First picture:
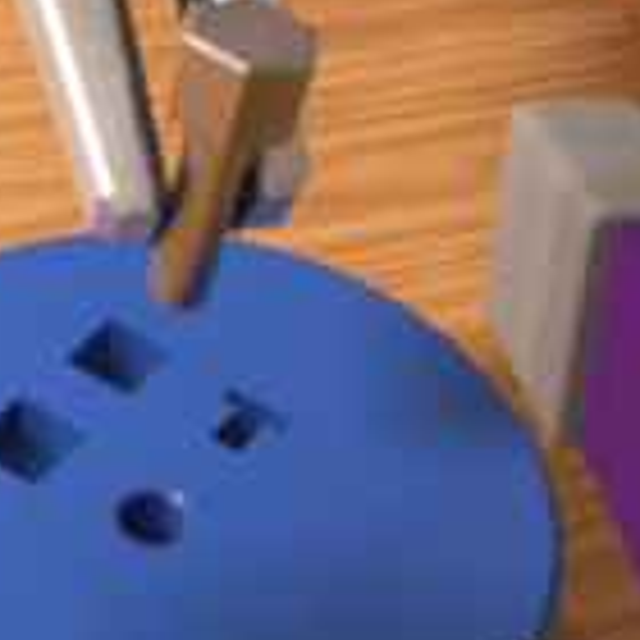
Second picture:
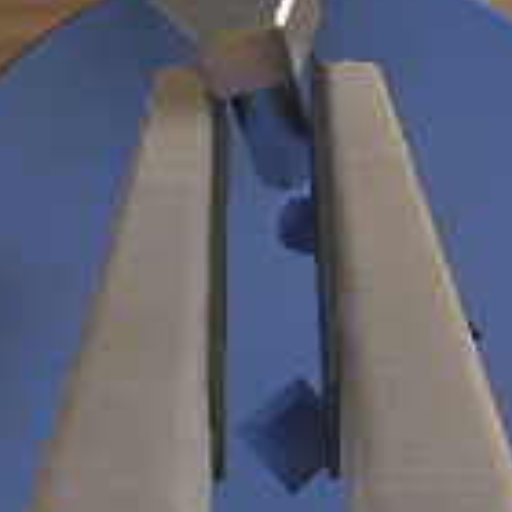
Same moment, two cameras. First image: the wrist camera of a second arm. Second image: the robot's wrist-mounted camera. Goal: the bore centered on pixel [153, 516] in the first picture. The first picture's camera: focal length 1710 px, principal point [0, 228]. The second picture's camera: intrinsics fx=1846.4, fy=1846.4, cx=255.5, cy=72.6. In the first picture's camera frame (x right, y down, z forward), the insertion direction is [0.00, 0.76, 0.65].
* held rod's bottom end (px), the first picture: [175, 294]
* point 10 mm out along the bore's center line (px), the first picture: [158, 450]
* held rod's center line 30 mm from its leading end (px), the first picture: [250, 36]
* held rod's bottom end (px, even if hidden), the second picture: [286, 163]
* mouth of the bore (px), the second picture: [308, 222]
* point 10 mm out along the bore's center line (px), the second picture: [309, 177]
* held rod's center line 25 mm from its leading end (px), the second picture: [239, 16]
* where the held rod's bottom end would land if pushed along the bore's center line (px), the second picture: [287, 278]
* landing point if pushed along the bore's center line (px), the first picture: [160, 466]
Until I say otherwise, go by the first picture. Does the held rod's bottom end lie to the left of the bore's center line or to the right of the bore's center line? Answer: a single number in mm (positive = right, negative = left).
0.3
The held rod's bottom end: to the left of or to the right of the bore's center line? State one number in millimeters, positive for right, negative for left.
0.3
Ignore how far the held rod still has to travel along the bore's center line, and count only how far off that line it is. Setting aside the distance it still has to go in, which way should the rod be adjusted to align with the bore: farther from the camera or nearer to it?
Nearer
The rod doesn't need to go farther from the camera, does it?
No, it doesn't.
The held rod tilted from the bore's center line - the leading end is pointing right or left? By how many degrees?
left, 9 degrees
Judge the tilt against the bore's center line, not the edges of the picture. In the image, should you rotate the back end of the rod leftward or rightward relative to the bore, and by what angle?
Leftward, 9°
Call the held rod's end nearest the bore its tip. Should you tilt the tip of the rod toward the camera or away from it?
away
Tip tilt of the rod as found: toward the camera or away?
As found, the tip is tilted 2° toward the camera.
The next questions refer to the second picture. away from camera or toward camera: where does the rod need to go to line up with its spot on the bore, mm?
away from camera, 6.6 mm
